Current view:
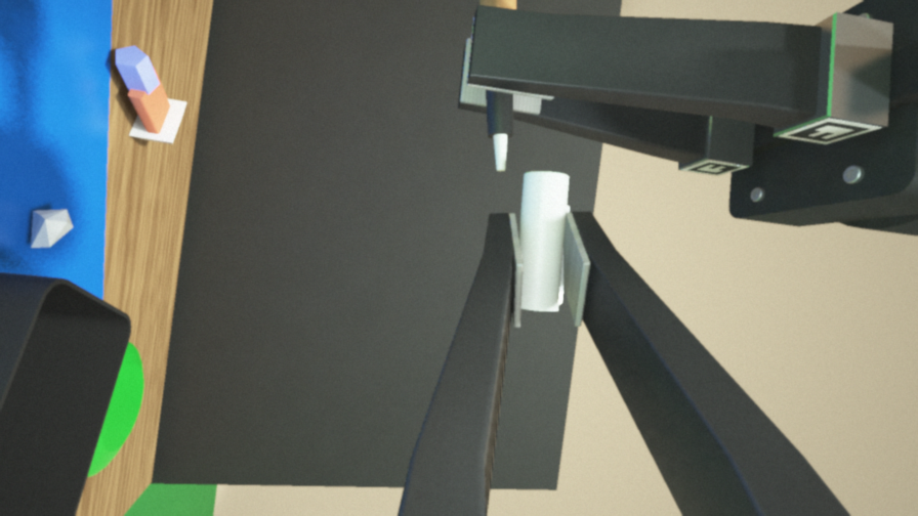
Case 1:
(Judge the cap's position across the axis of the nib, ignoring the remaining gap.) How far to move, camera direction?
4.9 mm away from the camera.
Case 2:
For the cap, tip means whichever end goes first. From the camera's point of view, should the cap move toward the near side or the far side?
Toward the far side.
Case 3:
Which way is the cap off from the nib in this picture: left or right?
right
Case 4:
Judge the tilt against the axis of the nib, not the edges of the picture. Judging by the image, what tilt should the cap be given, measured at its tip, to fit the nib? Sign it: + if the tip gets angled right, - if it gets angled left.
-6°
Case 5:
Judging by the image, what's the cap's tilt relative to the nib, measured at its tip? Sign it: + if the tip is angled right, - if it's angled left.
6°
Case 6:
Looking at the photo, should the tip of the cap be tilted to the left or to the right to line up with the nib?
To the left.
